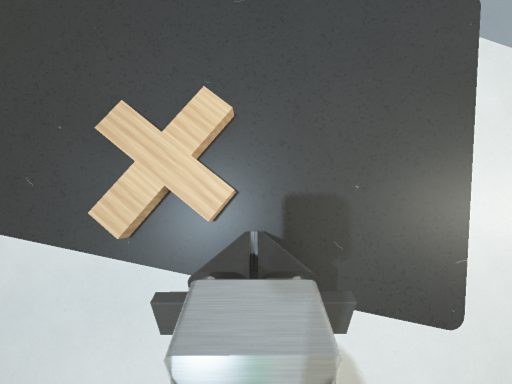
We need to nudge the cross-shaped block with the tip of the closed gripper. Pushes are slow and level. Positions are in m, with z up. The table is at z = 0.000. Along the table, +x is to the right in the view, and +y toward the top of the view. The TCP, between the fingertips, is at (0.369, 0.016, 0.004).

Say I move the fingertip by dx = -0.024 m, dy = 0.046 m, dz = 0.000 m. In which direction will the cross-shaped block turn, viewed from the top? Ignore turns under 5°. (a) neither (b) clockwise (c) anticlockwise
c

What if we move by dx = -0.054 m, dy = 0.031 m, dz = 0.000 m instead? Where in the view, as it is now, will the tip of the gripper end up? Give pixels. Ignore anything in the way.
(178, 194)
